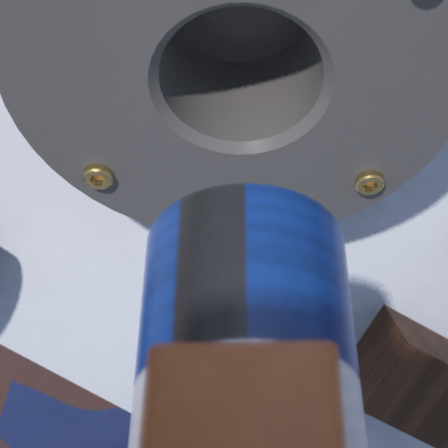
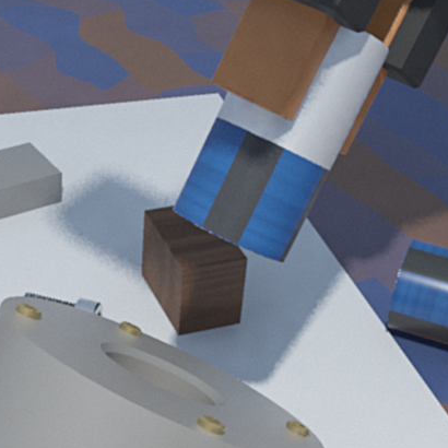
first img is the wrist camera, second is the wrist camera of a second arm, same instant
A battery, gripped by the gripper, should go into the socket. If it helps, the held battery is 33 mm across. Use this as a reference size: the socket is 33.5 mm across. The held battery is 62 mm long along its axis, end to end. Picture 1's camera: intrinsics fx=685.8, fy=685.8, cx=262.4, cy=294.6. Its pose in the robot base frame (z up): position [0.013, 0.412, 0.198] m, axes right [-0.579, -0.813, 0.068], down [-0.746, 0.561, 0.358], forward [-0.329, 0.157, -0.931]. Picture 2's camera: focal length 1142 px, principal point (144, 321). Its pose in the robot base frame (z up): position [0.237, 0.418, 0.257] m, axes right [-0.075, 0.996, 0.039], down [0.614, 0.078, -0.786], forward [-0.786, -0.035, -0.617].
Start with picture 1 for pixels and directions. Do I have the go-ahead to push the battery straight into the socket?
Yes. It's lined up and straight, so slide it straight in.
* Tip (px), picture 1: (246, 249)
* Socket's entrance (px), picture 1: (241, 87)
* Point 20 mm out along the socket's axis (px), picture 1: (243, 158)
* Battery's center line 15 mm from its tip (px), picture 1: (246, 325)
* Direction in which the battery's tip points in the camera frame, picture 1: [-0.02, -0.83, 0.56]
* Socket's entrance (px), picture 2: (163, 373)
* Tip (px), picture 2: (227, 236)
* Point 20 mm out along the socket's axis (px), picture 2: (194, 307)
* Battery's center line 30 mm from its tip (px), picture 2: (277, 133)
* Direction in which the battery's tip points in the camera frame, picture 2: [-0.43, 0.89, 0.16]
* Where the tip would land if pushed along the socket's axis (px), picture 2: (163, 373)
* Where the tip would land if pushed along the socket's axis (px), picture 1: (241, 87)
